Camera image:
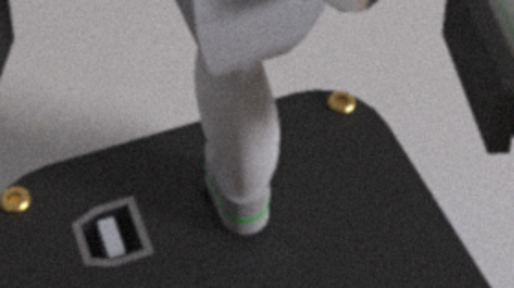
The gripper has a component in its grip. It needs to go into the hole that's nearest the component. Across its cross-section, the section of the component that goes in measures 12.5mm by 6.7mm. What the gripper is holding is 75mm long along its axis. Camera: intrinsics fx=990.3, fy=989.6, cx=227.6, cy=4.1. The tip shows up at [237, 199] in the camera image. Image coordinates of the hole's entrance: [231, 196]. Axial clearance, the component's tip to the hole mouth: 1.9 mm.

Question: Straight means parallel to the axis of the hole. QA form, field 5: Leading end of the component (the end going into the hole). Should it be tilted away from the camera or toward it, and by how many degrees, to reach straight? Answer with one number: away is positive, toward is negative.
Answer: -3°
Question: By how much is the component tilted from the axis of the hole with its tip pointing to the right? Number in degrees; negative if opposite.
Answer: 1
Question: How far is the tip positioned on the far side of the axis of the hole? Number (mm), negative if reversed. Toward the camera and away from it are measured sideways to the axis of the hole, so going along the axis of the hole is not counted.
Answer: -2
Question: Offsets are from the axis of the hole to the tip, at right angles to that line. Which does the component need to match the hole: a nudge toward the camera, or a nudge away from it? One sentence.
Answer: It needs a nudge away from the camera.
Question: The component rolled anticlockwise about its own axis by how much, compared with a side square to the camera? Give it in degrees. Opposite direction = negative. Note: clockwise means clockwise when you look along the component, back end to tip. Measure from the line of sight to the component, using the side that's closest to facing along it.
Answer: 21
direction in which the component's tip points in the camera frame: [0.02, 0.68, 0.74]
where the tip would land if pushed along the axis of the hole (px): [237, 207]
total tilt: 4 degrees
